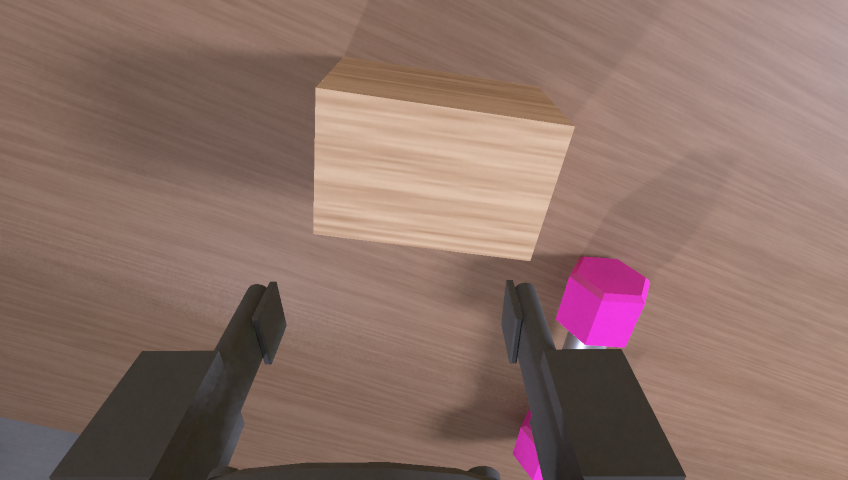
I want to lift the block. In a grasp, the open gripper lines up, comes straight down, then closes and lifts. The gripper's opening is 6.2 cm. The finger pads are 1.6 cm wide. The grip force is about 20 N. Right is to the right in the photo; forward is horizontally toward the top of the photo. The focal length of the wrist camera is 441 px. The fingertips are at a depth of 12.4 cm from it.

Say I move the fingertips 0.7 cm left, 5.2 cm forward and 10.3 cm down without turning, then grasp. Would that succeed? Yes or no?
No

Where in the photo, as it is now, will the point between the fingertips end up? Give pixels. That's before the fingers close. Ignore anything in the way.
[387, 45]

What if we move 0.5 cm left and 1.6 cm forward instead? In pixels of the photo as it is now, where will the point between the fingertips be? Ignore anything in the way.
[369, 254]

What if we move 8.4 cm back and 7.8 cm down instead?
[408, 330]

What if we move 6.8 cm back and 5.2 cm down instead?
[405, 343]

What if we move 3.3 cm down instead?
[398, 239]

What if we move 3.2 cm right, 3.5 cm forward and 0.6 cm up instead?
[524, 199]

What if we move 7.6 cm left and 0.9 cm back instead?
[134, 326]

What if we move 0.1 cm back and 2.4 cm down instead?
[397, 258]

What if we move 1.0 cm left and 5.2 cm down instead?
[374, 214]
